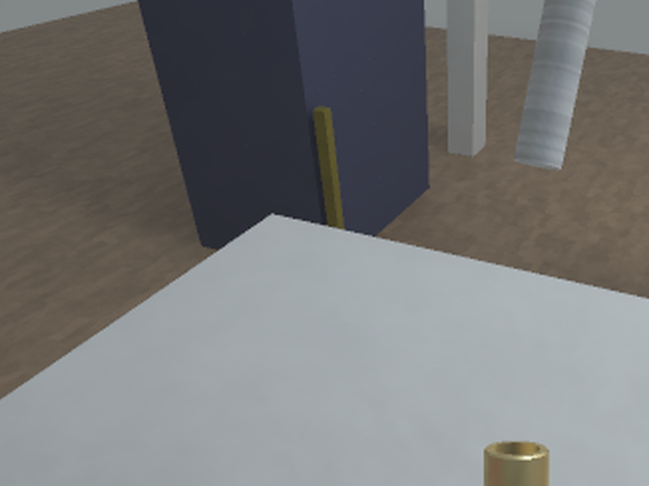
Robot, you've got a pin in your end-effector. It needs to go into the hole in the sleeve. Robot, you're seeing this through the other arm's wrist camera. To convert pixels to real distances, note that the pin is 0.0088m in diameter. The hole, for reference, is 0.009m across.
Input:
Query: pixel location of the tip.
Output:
(537, 164)
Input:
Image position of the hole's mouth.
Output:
(516, 448)
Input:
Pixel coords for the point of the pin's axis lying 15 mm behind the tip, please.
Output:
(554, 79)
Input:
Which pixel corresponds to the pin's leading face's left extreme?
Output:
(513, 160)
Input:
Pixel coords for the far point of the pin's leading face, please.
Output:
(537, 167)
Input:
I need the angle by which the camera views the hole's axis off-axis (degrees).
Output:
75
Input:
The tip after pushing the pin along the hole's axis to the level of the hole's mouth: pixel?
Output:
(535, 451)
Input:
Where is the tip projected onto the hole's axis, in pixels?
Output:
(517, 166)
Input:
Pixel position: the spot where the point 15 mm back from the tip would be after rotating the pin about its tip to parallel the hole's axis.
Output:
(537, 79)
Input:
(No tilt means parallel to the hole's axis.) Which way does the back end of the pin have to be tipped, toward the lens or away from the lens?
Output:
Away from the lens
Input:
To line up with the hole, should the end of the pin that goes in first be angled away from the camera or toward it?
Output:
toward
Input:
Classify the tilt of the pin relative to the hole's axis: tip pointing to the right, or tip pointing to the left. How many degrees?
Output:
11° left
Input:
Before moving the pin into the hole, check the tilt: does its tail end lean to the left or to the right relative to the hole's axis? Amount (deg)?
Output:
11° right
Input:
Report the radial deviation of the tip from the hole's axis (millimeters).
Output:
4
